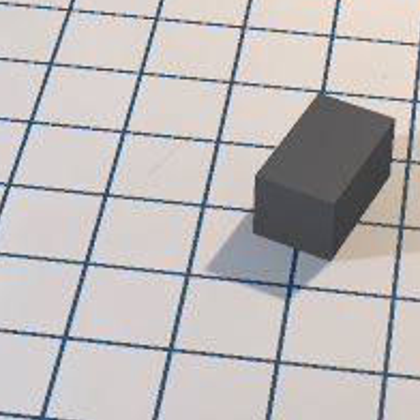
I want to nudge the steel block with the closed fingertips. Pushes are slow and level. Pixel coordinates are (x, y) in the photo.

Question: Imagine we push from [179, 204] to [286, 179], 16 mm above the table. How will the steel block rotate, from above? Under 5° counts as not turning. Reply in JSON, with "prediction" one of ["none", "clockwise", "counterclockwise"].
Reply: {"prediction": "counterclockwise"}
